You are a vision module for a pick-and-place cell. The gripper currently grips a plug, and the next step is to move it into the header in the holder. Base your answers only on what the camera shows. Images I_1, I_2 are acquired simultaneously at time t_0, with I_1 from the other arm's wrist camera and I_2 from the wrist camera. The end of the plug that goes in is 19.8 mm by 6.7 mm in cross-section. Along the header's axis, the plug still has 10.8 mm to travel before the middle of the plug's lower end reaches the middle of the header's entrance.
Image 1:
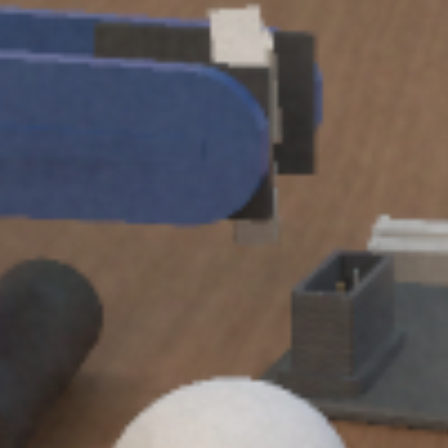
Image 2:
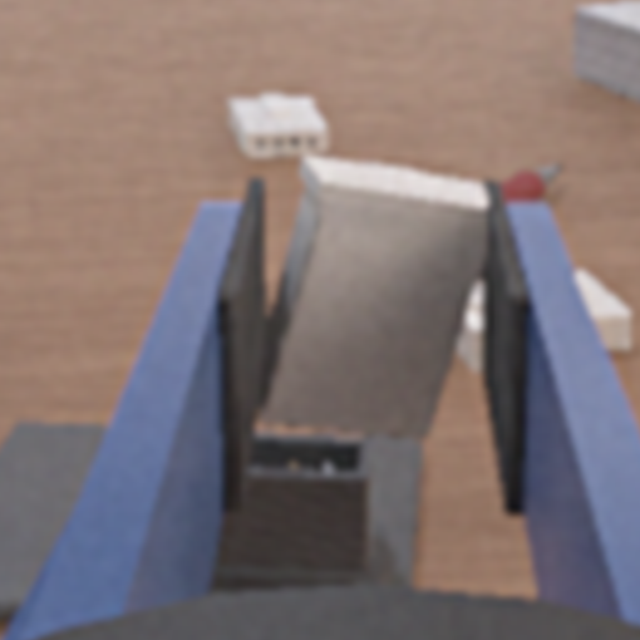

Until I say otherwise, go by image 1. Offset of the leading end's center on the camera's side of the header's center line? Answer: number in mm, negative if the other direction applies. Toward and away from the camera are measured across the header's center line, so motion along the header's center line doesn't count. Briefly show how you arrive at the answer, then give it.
Image 1: leading end at (253, 212), header at (344, 272)
Image 2: leading end at (337, 418), header at (275, 454)
Let g be the gap along the axis, d the offset away from image 1's camera, and s the offset to the right in image 1
s ≈ -13.5 mm
In image 1 it looks 8.9 mm out along the axis: 0.95 g + 0.3 d + 0.01 s = 8.9
In image 2 it looks 6.8 mm across the axis (right is positive): -0.98 d - 0.17 s = 6.8
Solving: g = 11.0 mm, d = -4.6 mm
Final answer: 4.6
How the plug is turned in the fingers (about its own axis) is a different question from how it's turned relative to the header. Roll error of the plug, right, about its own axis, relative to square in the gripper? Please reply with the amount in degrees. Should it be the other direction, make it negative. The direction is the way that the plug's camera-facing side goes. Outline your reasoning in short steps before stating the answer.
Across its leading end, its midline runs from (231, 214) to (276, 210)
Square in the fingers, that would run from (231, 210) to (275, 213)
So it's rolled about 18° right
Final answer: 18
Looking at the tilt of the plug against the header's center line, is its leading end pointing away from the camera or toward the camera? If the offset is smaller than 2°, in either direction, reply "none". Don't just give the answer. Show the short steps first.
If it were straight, the plug would be seen about 74° from end-on
It's seen about 60° from end-on
Its upper end leans 74 - 60 = 14° toward the camera, so its leading end points away from the camera
Final answer: away
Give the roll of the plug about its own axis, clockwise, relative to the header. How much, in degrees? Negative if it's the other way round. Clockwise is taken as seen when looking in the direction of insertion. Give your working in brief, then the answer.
Across its leading end, its midline runs from (231, 214) to (276, 210)
Matched to the header, that would run from (232, 209) to (275, 214)
So it's rolled about 22° counterclockwise
Final answer: -22
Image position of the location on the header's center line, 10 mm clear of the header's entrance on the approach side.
(344, 209)
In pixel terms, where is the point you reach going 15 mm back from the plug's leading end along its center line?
(245, 122)
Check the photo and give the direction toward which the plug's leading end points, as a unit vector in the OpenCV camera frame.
[0.02, 0.84, 0.54]
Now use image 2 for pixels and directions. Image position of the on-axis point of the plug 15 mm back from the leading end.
(374, 294)
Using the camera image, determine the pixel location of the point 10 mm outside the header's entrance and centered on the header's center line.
(274, 377)
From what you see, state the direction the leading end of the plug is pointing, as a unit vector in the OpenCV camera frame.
[-0.26, 0.93, 0.25]
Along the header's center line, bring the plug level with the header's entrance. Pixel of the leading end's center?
(338, 507)
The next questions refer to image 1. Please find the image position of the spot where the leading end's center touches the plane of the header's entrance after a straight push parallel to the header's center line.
(254, 282)
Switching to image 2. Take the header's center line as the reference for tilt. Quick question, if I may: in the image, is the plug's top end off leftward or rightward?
It is off 15° rightward.
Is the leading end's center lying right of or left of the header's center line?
right
